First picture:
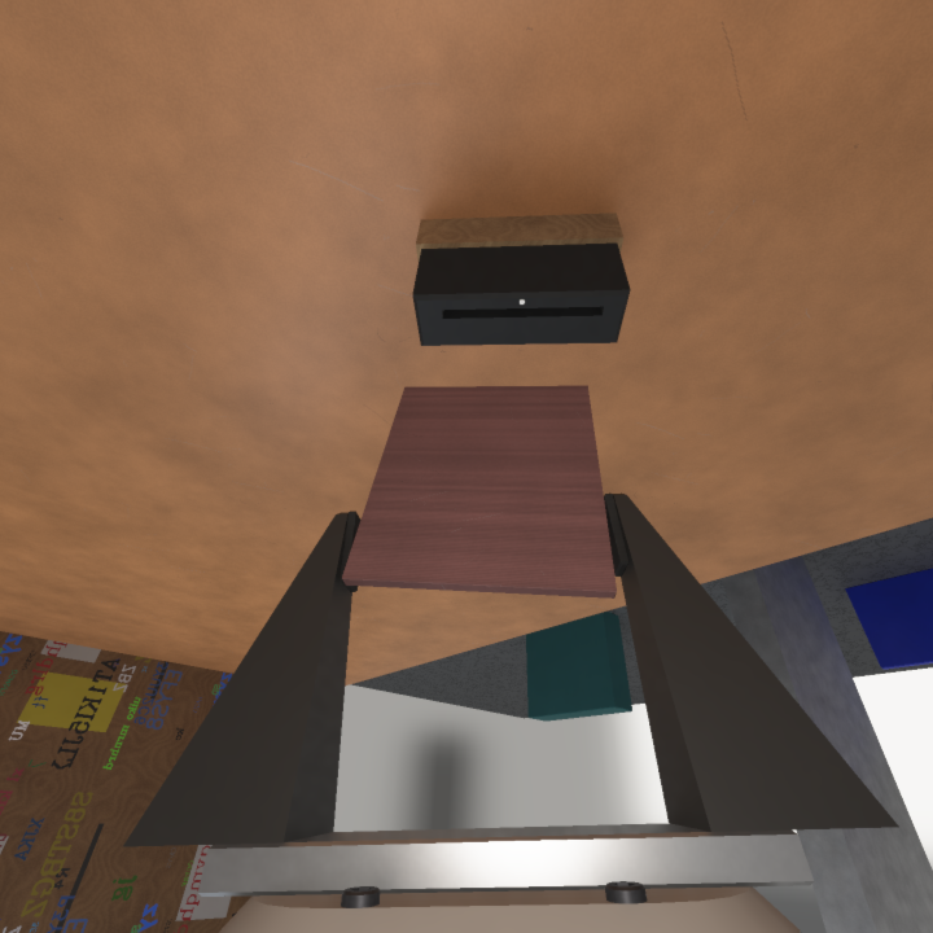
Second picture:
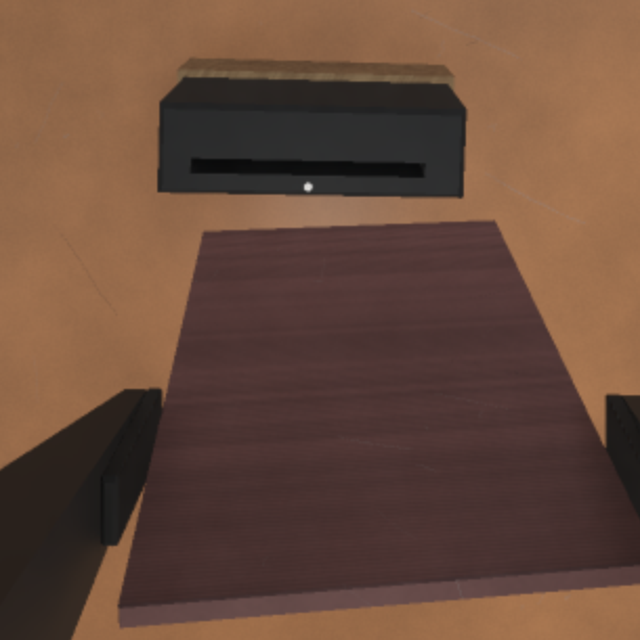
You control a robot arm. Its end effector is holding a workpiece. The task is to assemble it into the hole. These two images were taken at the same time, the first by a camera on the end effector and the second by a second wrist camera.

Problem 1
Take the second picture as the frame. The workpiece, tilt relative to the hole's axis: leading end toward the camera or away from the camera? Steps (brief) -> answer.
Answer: If it were straight, the workpiece would be seen about 22° from end-on
It's seen about 31° from end-on
Its rear end leans 31 - 22 = 9° away from the camera, so its leading end points toward the camera
=> toward

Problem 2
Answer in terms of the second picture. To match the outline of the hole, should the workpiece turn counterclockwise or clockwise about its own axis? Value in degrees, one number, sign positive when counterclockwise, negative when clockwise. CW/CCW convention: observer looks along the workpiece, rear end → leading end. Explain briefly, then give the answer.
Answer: Across its leading end, its midline runs from (203, 237) to (494, 226)
Matched to the hole, that would run from (203, 232) to (494, 230)
So it's rolled about 2° counterclockwise
=> -2

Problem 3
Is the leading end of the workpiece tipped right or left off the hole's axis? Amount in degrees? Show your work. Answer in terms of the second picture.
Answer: Leading end at (351, 231)
50 mm back along its center line: (377, 436)
If it were straight, that would be at (362, 385)
The difference has a component of 16.5 px right
At about 7.57 px/mm, that's 16.5 / 7.57 = 2.2 mm
Its rear end leans asin(2.2 / 50) = 3° that way, so its leading end points left
=> 3 degrees left

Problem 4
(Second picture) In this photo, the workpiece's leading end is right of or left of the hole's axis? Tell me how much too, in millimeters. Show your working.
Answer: Leading end at (351, 231), hole at (308, 168)
Gap along the axis ≈ 39.5 mm
Pushed straight in, it lands at (347, 168)
Its miss has a component of 38.3 px right
Scale that way ≈ 4.01 px/mm
Offset = 38.3 / 4.01 = 9.6 mm
=> 9.6 mm right

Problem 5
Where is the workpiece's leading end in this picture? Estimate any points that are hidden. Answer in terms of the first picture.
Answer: (494, 389)

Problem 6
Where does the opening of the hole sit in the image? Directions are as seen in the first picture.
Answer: (521, 312)

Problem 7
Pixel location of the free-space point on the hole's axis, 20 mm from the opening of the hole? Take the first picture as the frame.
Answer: (523, 348)

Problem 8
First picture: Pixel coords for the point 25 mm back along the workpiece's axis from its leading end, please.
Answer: (488, 442)

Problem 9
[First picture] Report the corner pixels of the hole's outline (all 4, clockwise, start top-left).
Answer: (441, 310), (604, 306), (602, 315), (442, 318)

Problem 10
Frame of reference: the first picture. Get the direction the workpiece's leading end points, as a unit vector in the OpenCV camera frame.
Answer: [0.10, -0.71, 0.70]

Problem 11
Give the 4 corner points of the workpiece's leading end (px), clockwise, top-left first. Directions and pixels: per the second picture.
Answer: (203, 230), (494, 219), (494, 232), (203, 244)

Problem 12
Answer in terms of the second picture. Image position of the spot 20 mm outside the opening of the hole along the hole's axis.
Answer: (306, 196)

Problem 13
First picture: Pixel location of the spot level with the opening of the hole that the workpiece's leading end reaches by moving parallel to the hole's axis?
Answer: (495, 313)

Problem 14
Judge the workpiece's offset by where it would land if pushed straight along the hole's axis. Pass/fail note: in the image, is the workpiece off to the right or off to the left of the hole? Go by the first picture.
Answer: Off to the left
